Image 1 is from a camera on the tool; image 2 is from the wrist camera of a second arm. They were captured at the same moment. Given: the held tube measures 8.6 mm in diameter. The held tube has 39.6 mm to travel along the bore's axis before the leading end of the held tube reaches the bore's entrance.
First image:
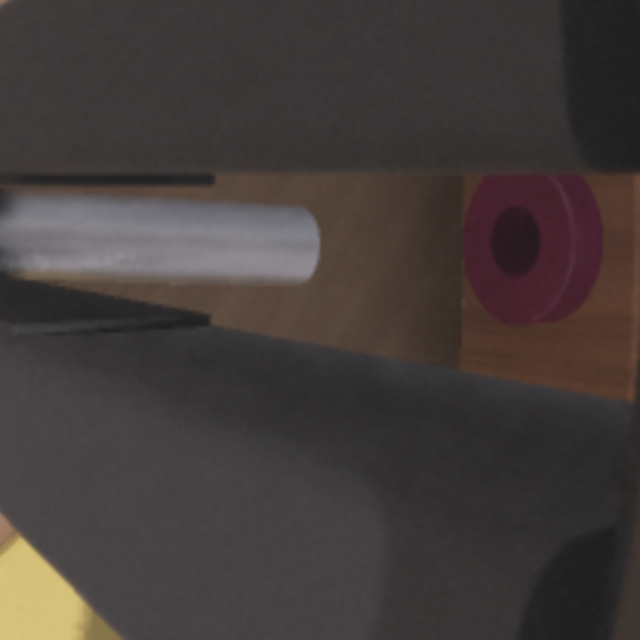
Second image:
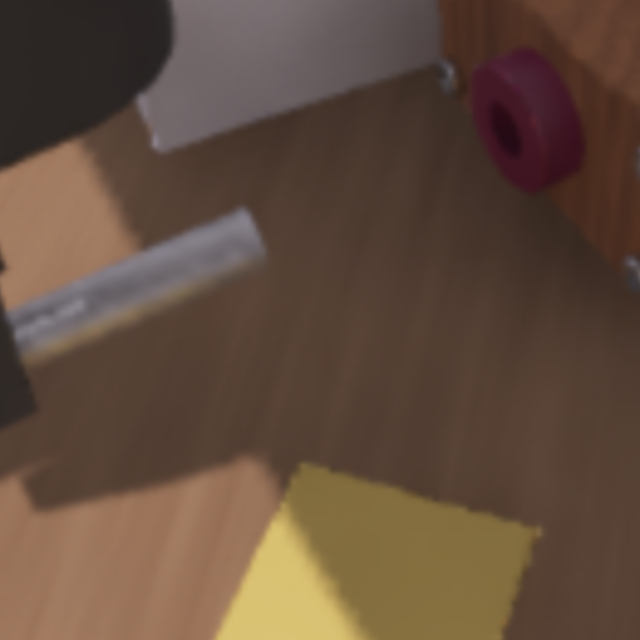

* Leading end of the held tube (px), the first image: (295, 246)
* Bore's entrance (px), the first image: (515, 242)
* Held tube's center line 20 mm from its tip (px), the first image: (147, 240)
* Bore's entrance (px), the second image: (504, 129)
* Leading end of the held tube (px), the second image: (255, 238)
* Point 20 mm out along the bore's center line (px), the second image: (382, 182)
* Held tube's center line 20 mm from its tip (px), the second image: (117, 297)
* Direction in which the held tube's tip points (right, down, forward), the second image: [0.87, -0.39, 0.31]
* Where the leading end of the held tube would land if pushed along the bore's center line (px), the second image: (505, 129)
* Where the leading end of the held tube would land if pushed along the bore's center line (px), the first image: (515, 242)
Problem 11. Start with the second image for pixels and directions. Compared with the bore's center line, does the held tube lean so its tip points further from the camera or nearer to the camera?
Nearer
